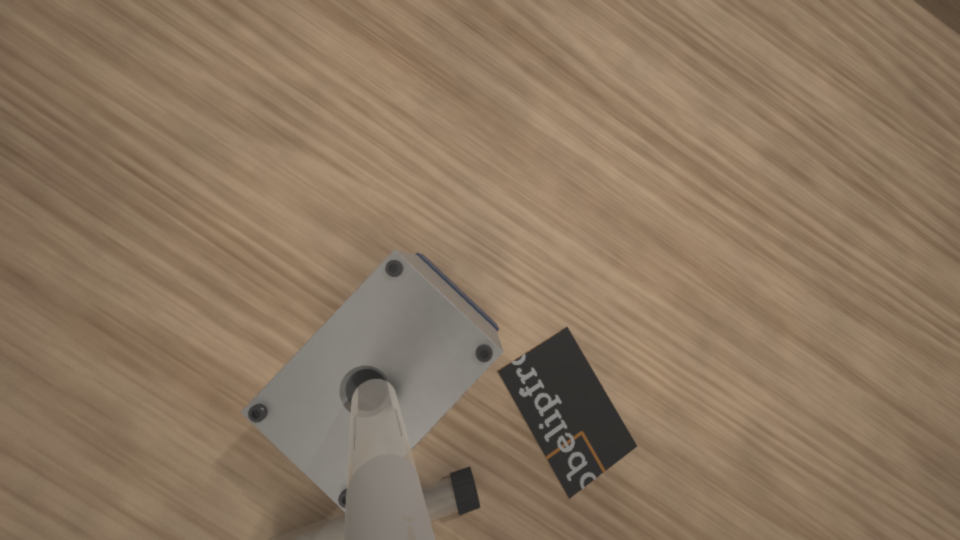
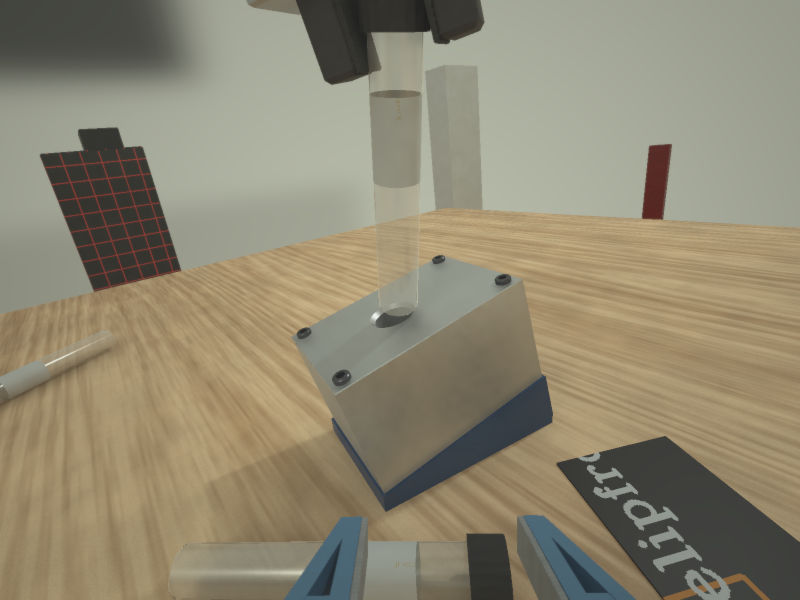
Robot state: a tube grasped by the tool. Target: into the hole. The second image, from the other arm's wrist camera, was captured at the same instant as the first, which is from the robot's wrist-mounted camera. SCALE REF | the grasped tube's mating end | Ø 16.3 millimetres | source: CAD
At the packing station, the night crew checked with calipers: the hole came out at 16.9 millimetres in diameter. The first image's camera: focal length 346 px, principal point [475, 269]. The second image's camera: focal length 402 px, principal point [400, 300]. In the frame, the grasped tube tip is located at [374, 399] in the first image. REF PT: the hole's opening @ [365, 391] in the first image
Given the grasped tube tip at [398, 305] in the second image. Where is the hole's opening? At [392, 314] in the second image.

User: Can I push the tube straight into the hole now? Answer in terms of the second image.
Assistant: Not yet. Tilt the tube's tail end 16° left and 11° farther from the camera, pivoting on its tip. Move the tube 3.7 mm left and 3.4 mm farther from the camera. Then push it straight in.

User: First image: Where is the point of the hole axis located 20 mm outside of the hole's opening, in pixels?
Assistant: [346, 412]

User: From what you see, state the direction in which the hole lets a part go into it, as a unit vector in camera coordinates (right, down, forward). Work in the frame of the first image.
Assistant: [0.00, 0.01, 1.00]

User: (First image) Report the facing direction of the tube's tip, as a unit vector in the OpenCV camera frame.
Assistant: [-0.32, -0.03, 0.95]

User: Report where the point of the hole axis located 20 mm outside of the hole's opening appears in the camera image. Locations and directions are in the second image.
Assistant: [377, 274]

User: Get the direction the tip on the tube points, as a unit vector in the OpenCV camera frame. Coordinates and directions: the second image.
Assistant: [0.01, 0.82, 0.57]

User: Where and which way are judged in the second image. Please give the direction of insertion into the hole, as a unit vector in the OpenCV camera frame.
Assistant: [0.31, 0.85, 0.44]

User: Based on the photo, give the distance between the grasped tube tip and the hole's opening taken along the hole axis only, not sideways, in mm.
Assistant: 4.5 mm

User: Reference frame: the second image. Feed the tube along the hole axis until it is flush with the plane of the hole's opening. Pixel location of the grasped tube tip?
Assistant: [401, 314]

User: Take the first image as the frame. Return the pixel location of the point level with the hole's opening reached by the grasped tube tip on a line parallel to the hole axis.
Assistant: [377, 395]

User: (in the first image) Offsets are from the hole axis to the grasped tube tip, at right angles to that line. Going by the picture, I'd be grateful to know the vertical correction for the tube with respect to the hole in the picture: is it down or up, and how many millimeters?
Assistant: Up, 1.4 mm

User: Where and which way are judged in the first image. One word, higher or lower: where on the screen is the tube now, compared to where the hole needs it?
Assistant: lower
